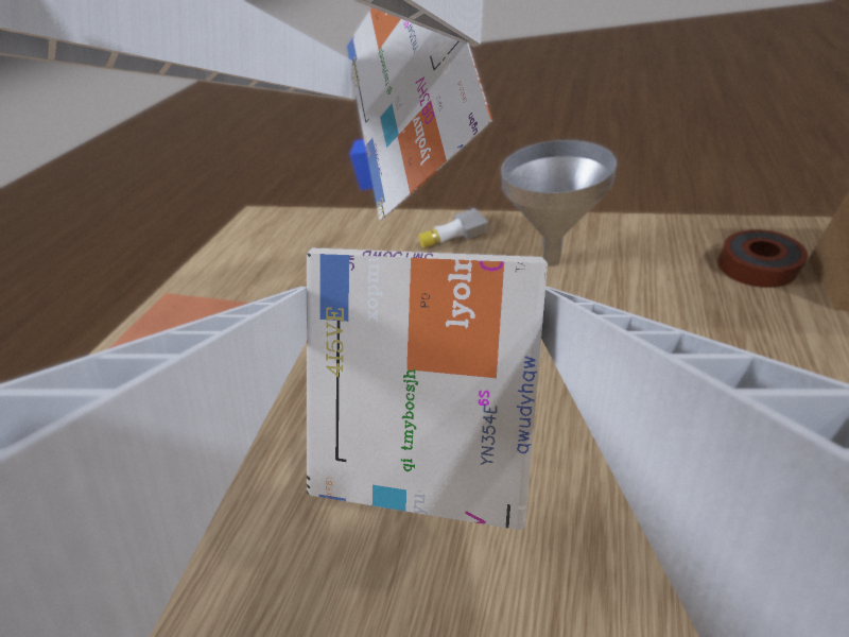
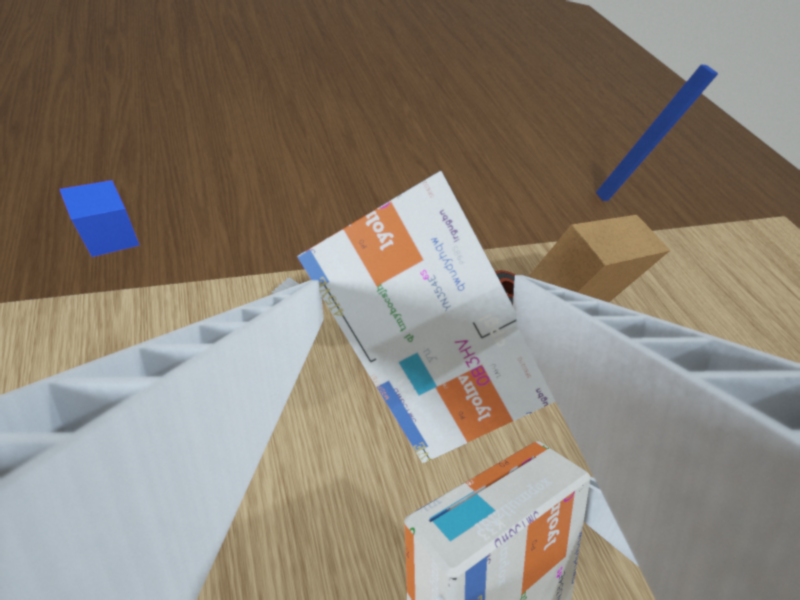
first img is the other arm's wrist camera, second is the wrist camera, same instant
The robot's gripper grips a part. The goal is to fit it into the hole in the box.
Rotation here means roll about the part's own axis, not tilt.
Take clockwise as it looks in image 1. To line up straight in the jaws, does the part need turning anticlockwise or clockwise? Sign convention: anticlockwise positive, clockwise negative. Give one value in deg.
-2
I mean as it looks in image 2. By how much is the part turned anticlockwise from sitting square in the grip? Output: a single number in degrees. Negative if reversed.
-2
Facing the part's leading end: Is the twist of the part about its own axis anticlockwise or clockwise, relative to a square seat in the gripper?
anticlockwise
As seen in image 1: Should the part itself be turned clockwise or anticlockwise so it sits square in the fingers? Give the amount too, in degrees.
2° clockwise
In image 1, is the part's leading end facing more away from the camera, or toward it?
toward
